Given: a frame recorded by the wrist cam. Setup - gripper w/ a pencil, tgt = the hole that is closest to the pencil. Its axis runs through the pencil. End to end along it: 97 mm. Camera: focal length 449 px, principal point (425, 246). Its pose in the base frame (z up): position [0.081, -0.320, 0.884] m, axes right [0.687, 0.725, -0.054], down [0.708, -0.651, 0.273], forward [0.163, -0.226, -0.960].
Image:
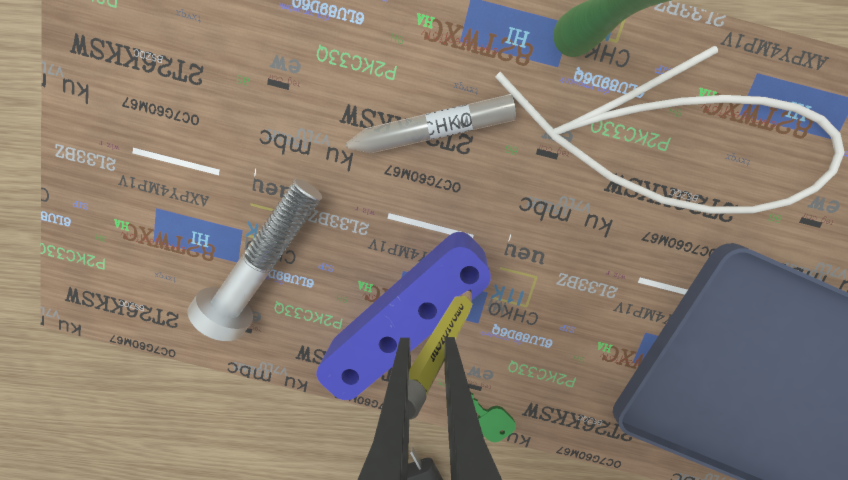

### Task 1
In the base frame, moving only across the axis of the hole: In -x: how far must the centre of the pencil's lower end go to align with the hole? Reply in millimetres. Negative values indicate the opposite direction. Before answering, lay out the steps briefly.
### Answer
Move right ≈ 0.5 mm, along [0.58, 0.81, 0.00]
Move away from the camera ≈ -0.7 mm, along [0.81, -0.58, 0.00]
x: 0.5 × 0.58 + -0.7 × 0.81 = -0.3 mm
So: 0.3

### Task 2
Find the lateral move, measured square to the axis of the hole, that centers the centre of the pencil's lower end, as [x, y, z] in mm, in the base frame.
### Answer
[-0.3, 0.8, 0.0]

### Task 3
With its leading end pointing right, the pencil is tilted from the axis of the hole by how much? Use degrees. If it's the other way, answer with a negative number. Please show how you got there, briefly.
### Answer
Leading end at (470, 290)
50 mm back along its center line: (443, 337)
If it were straight, that would be at (475, 333)
The difference has a component of 32.5 px left
At about 2.36 px/mm, that's 32.5 / 2.36 = 13.8 mm
Its back end leans asin(13.8 / 50) = 16° that way, so its leading end points right
So: 16

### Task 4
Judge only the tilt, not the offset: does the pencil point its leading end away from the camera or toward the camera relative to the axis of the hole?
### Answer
Toward

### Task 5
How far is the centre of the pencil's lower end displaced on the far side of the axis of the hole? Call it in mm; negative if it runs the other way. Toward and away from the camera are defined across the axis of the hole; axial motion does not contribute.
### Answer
0.7

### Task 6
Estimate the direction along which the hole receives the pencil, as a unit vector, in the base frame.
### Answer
[0.00, 0.00, -1.00]

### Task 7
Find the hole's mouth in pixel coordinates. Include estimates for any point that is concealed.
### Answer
(469, 275)

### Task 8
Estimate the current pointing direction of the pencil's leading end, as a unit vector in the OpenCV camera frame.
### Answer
[0.32, -0.32, 0.89]

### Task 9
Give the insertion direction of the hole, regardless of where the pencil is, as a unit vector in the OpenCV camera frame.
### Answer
[0.05, -0.27, 0.96]

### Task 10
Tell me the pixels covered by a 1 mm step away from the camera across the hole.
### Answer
1.6

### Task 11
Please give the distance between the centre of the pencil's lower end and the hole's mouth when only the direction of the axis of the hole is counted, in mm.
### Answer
21.9 mm

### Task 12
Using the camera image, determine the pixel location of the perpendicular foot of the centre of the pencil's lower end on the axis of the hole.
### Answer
(471, 289)

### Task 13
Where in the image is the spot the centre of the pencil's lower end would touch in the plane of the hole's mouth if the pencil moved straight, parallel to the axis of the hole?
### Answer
(468, 276)
